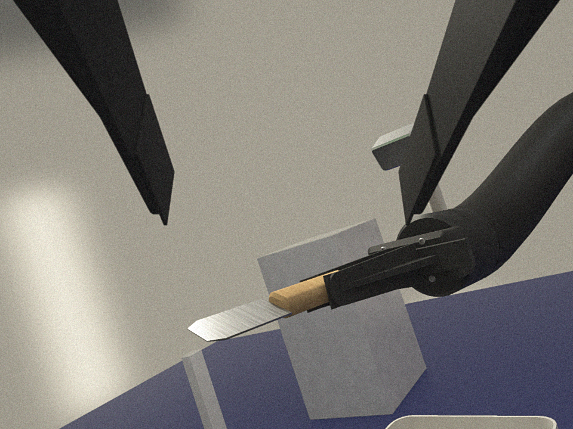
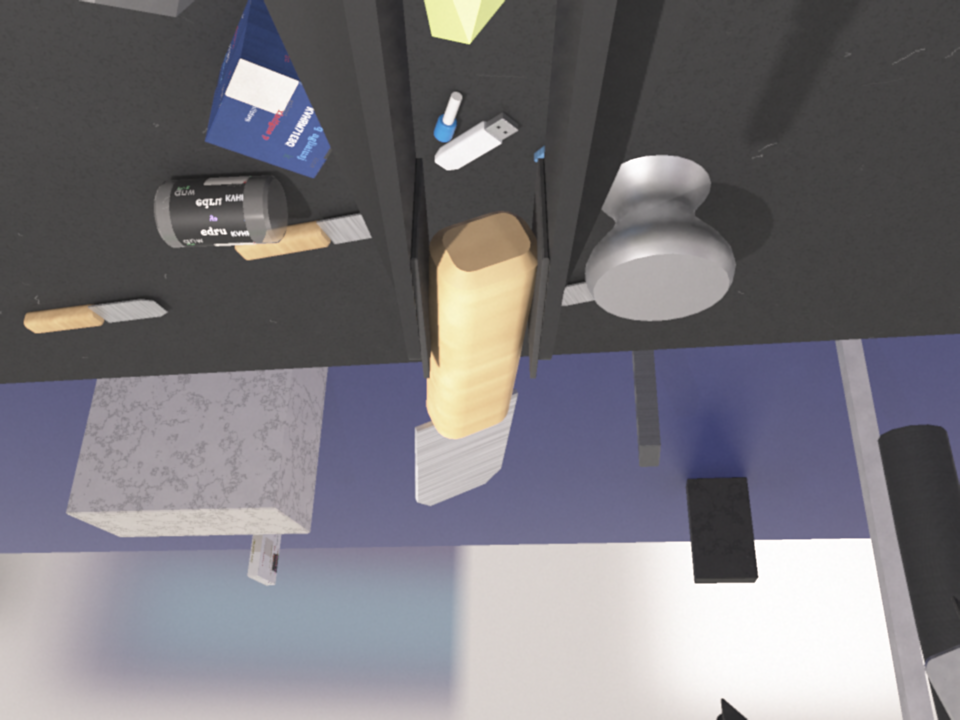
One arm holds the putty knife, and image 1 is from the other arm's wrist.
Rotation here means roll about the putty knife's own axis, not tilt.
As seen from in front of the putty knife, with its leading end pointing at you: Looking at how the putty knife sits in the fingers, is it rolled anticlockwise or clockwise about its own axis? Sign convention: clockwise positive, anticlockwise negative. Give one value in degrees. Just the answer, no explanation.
25
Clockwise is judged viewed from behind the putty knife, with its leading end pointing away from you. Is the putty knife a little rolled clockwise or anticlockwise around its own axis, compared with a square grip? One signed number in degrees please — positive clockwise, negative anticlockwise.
-25
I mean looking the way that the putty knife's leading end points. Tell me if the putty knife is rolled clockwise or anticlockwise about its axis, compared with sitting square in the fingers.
Anticlockwise
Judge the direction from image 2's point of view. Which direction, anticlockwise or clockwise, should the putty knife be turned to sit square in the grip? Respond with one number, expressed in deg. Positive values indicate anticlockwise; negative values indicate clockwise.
-25
